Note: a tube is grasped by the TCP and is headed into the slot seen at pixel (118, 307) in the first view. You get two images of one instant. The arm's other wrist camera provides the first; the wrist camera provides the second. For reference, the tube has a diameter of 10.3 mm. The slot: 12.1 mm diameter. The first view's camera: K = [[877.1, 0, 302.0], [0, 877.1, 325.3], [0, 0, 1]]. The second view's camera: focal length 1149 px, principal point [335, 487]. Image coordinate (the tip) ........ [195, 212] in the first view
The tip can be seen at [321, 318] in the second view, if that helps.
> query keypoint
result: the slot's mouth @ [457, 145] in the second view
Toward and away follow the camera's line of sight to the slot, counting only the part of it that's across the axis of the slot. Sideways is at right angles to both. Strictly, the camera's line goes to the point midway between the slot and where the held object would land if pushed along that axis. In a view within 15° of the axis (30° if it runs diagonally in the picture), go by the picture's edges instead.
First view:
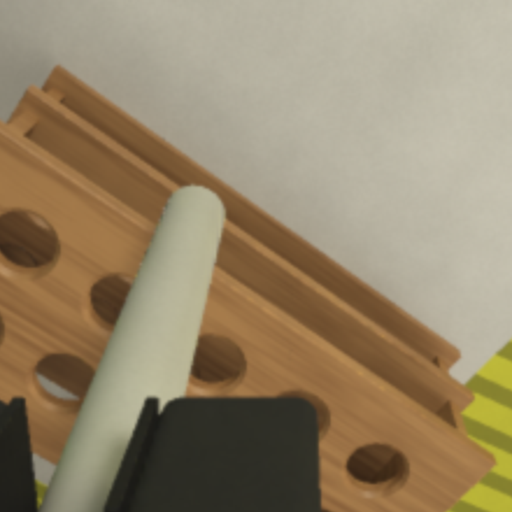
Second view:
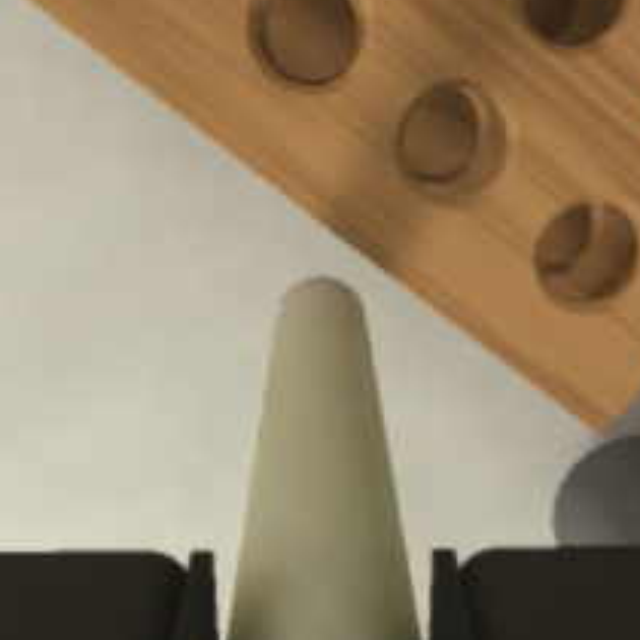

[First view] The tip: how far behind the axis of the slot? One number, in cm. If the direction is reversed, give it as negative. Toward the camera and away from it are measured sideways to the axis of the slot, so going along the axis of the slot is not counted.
-2.36
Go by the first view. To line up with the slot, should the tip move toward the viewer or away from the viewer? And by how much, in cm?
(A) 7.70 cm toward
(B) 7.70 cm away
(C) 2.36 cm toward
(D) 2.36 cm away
D
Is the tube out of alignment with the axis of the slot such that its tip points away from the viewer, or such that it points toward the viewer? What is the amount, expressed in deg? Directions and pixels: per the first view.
0 degrees
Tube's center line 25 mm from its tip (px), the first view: [176, 270]
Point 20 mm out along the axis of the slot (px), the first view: [95, 360]
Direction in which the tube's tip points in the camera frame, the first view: [0.00, -0.46, 0.89]
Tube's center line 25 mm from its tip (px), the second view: [321, 377]
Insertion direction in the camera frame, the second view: [-0.01, -0.36, 0.93]
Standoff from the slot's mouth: 0.19 cm
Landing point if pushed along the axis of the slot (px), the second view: [321, 315]
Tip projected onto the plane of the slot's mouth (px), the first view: [196, 208]
